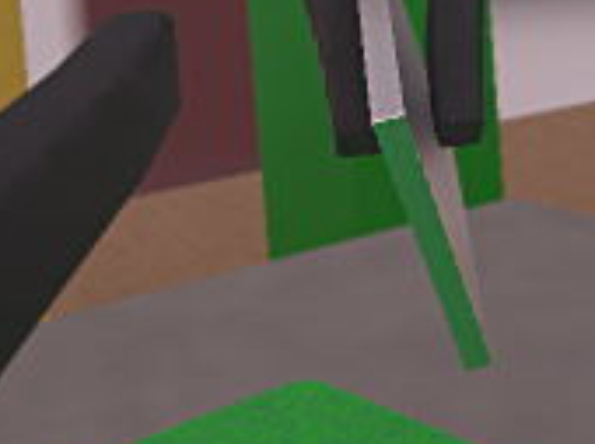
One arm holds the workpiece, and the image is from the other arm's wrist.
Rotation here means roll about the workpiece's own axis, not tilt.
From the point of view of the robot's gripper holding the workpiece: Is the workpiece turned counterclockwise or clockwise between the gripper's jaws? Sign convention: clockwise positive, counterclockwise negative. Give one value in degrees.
13
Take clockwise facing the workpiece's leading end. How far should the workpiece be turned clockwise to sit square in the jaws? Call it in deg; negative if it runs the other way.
13
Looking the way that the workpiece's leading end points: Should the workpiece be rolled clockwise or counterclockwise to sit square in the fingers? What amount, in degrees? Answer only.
Counterclockwise, 13°
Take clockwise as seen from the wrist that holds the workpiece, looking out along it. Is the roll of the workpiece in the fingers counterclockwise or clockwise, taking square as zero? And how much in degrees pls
Clockwise, 13°
